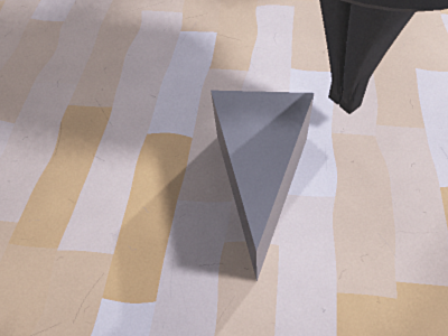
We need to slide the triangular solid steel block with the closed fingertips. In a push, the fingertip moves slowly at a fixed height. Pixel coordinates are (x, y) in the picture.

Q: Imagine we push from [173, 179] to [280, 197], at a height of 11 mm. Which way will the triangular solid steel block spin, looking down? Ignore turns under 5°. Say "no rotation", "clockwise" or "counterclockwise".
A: counterclockwise
